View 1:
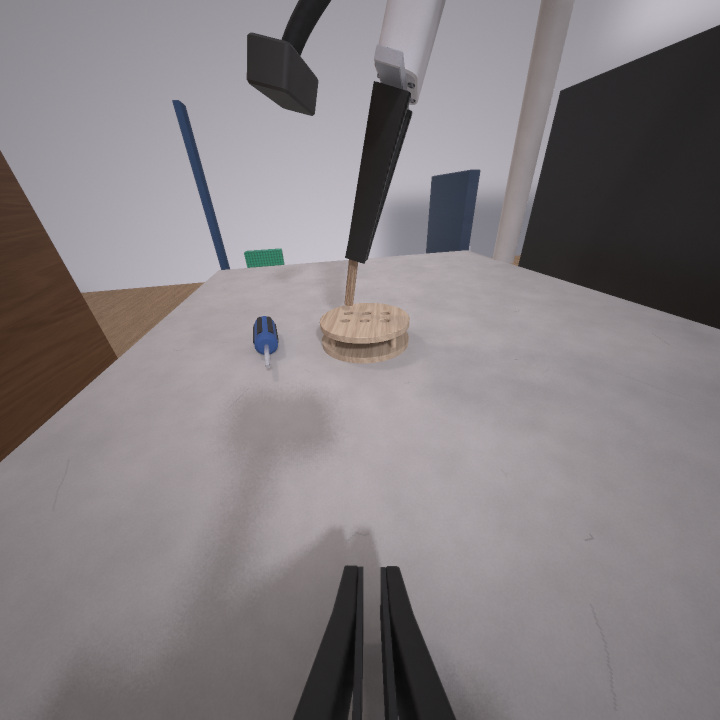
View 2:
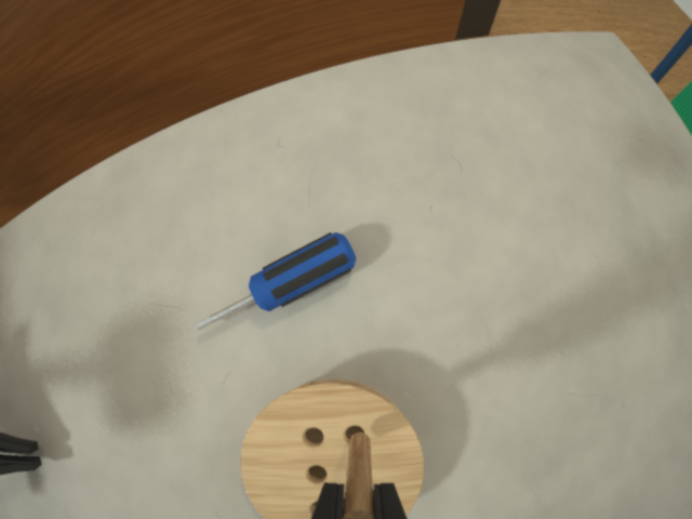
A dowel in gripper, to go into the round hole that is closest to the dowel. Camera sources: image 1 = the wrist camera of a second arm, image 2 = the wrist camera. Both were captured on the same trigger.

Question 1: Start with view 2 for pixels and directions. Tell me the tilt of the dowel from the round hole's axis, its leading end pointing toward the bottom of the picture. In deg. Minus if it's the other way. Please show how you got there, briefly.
Leading end at [360, 441]
50 mm back along its center line: [358, 506]
If it were straight, that would be at [361, 482]
The difference has a component of 25.1 px toward the bottom of the picture
At about 2.94 px/mm, that's 25.1 / 2.94 = 8.5 mm
Its back end leans asin(8.5 / 50) = 10° that way, so its leading end points toward the top of the picture
=> -10

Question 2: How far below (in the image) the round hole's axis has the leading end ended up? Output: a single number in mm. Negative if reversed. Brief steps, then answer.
Leading end at [360, 441], round hole at [355, 435]
Gap along the axis ≈ 8.2 mm
Pushed straight in, it lands at [359, 437]
Its miss has a component of 1.9 px toward the bottom of the picture
Scale that way ≈ 2.09 px/mm
Offset = 1.9 / 2.09 = 0.9 mm
=> 0.9
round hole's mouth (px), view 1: [347, 313]
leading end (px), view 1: [348, 304]
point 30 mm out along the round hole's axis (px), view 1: [345, 283]
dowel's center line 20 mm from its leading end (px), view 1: [350, 284]
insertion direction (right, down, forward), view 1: [0.04, 0.86, 0.51]
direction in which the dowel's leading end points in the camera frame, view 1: [-0.12, 0.83, 0.54]
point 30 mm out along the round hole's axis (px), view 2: [354, 453]
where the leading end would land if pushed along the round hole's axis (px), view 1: [349, 312]

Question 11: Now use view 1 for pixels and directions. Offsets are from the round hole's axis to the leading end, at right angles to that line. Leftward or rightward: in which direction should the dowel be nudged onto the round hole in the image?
Leftward

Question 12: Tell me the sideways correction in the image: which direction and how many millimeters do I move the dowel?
Left, 1.4 mm
